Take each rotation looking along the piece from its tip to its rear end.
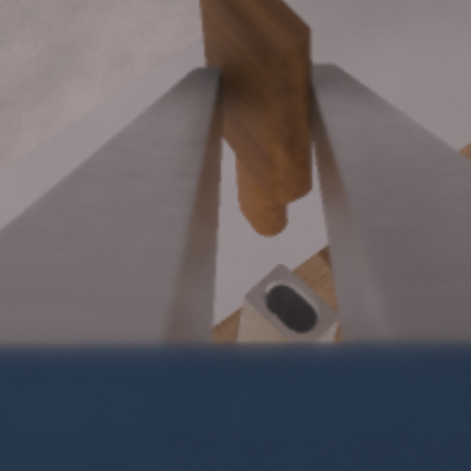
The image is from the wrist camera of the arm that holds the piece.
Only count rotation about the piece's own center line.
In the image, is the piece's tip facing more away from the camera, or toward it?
Away

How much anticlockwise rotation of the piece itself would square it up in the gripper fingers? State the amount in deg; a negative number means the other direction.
29
